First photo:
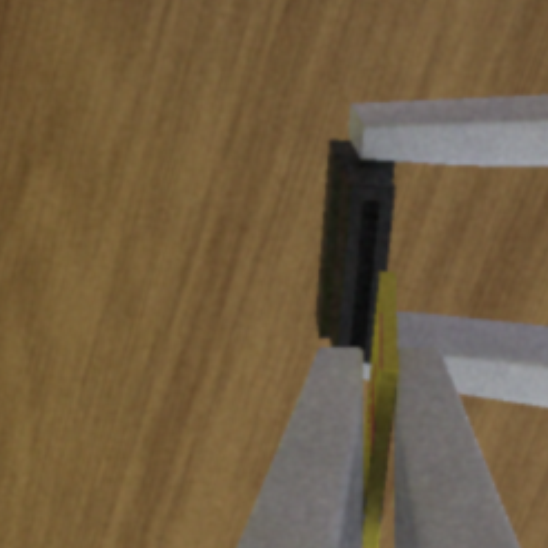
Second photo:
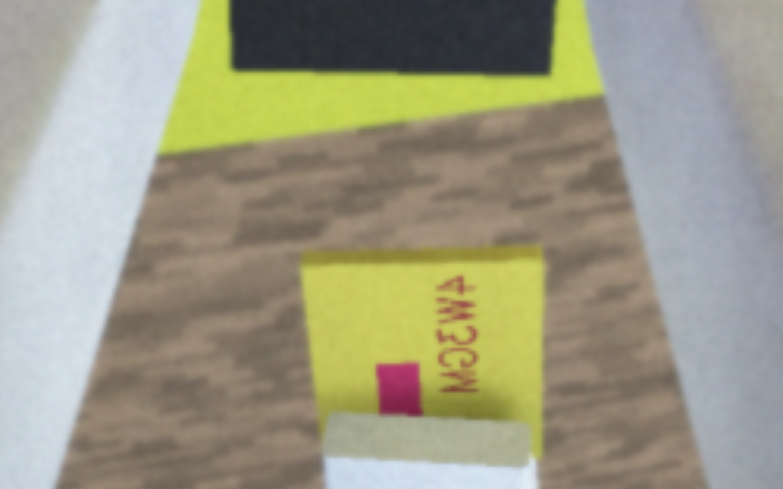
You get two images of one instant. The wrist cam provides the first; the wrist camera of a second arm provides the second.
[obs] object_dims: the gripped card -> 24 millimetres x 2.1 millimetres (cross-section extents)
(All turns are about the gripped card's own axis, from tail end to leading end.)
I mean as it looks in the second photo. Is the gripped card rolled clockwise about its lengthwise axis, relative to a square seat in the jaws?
No
